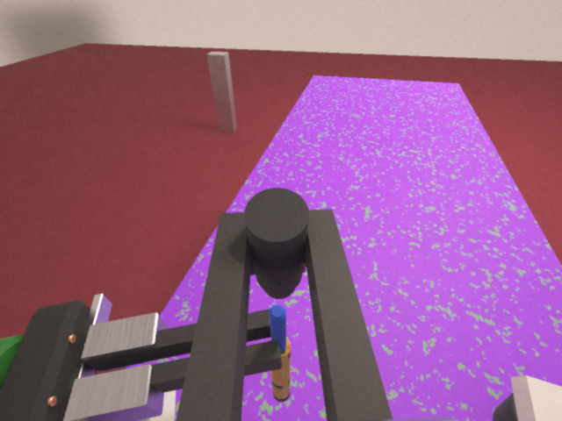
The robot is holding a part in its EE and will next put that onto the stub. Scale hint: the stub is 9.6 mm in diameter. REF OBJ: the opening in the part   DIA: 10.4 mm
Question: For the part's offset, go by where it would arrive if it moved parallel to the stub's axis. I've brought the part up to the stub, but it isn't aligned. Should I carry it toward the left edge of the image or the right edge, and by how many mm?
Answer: The left edge, 1.7 mm

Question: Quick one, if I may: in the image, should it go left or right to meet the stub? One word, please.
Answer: left

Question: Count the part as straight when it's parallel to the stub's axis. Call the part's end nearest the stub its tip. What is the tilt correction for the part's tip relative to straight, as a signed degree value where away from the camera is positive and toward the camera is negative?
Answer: -11°

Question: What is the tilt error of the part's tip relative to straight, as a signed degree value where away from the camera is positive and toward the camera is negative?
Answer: +11°

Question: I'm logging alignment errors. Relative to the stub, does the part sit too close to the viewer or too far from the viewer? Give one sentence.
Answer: It sits too far from the viewer.

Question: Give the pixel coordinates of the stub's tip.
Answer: [277, 311]

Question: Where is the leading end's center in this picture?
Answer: [279, 282]

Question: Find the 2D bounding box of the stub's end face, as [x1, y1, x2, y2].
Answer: [271, 306, 283, 316]

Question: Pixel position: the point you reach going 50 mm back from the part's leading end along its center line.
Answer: [277, 230]

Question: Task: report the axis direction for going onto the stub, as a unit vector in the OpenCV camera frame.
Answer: [0.02, 0.71, 0.71]

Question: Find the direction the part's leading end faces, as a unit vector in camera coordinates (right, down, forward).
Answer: [0.01, 0.56, 0.83]

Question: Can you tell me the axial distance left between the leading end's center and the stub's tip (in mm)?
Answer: 27.6 mm

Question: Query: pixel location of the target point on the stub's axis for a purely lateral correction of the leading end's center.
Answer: [276, 284]

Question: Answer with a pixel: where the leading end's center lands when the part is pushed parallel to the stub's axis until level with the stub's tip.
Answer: [280, 309]
